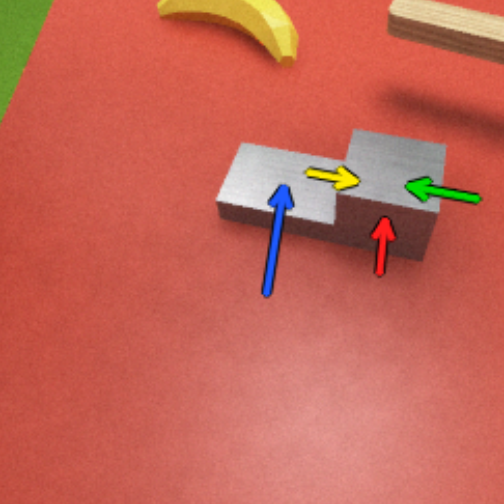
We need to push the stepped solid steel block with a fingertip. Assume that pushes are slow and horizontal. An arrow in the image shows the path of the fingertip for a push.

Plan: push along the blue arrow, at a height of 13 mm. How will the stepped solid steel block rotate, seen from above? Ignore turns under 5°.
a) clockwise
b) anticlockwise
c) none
a
